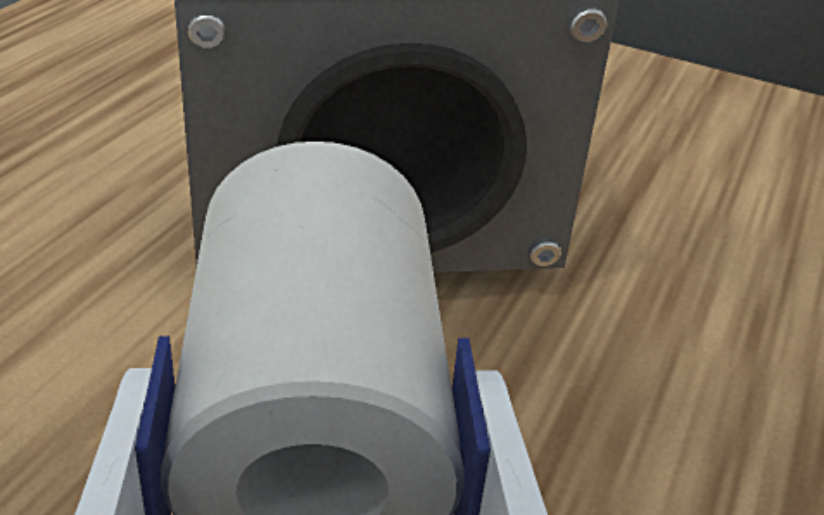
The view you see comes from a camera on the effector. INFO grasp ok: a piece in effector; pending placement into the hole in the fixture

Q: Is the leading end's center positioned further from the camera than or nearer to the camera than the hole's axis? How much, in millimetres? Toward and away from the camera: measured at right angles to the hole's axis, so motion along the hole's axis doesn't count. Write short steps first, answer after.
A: Leading end at x=315, y=232, hole at x=402, y=162
Gap along the axis ≈ 24.7 mm
Pushed straight in, it lands at x=308, y=150
Its miss has a component of 26.7 px nearer to the camera
Scale that way ≈ 4.22 px/mm
Offset = 26.7 / 4.22 = 6.3 mm
So: 6.3 mm nearer

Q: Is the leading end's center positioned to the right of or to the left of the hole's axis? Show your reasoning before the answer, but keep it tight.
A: Leading end at x=315, y=232, hole at x=402, y=162
Gap along the axis ≈ 24.7 mm
Pushed straight in, it lands at x=308, y=150
Its miss has a component of 90.9 px to the left
Scale that way ≈ 5.15 px/mm
Offset = 90.9 / 5.15 = 17.7 mm
So: Left

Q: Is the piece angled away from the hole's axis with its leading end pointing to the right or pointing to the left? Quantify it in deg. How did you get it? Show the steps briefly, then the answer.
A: Leading end at x=315, y=232
30 mm back along its center line: x=313, y=372
If it were straight, that would be at x=326, y=371
The difference has a component of 12.7 px to the left
At about 7.17 px/mm, that's 12.7 / 7.17 = 1.8 mm
Its back end leans asin(1.8 / 30) = 3° that way, so its leading end points to the right
So: 3° right

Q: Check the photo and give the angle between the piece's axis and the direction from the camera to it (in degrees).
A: 40

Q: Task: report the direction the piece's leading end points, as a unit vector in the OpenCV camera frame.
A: [0.00, -0.52, 0.85]

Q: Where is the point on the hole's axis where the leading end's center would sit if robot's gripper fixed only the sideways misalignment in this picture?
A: x=422, y=244

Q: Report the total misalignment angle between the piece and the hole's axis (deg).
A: 3
